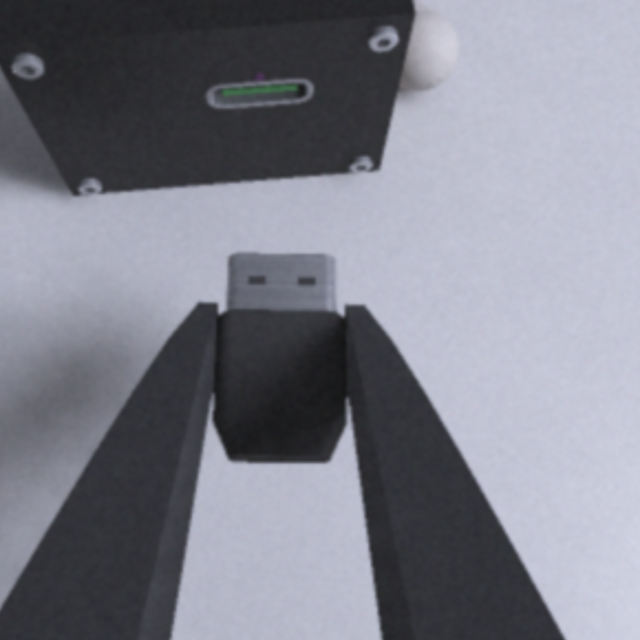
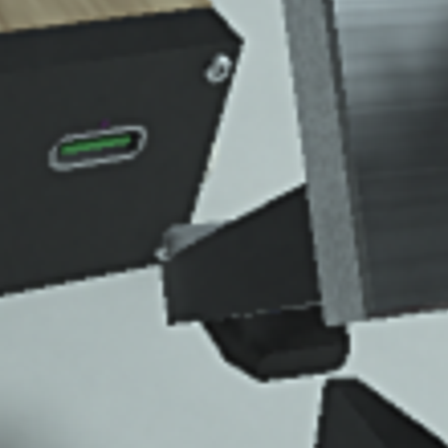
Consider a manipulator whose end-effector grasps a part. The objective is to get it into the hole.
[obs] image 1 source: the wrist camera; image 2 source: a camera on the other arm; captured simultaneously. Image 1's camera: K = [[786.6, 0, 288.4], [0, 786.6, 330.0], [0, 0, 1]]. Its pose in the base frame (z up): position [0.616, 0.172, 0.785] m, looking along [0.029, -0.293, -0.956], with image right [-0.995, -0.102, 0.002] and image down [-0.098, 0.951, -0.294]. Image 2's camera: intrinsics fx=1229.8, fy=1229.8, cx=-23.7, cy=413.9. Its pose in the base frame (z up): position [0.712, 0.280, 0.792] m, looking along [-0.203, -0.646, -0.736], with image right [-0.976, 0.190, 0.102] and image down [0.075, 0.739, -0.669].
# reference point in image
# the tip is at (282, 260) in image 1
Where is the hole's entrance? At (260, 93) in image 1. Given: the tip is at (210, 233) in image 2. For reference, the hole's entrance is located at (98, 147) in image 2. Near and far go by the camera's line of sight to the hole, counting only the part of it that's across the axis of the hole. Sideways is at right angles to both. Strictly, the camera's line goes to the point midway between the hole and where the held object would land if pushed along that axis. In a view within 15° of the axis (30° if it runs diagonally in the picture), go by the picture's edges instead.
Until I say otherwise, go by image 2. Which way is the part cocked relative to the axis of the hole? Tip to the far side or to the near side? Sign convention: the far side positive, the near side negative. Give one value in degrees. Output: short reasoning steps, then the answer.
Tip at (210, 233)
30 mm back along its center line: (285, 339)
If it were straight, that would be at (298, 345)
The difference has a component of 11.2 px to the near side
At about 3.15 px/mm, that's 11.2 / 3.15 = 3.6 mm
Its back end leans asin(3.6 / 30) = 7° that way, so its tip points to the far side
Answer: +7

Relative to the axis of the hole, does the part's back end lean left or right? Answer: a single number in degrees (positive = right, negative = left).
-2

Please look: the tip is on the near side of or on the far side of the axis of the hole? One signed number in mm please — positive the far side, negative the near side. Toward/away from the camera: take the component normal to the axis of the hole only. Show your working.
Image 2: tip at (210, 233), hole at (98, 147)
Image 1: tip at (282, 260), hole at (260, 93)
Let g be the gap along the axis, d the offset away from image 2's camera, and s the offset to the right in image 2
s ≈ 7.0 mm
In image 2 it looks 24.9 mm out along the axis: 0.72 g + 0.69 d - 0.01 s = 24.9
In image 1 it looks 1.1 mm across the axis (right is positive): 0.62 d + 0.78 s = 1.1
Solving: g = 41.4 mm, d = -7.0 mm
Answer: -7.0

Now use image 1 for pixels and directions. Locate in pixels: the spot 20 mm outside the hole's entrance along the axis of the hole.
(268, 180)

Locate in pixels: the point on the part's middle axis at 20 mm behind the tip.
(280, 365)

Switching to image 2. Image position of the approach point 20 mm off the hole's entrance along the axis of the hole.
(142, 206)

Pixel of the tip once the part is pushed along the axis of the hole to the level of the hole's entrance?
(111, 106)

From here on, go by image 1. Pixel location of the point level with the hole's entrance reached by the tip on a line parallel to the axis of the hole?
(263, 64)

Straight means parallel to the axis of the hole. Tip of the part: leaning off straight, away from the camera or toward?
Away
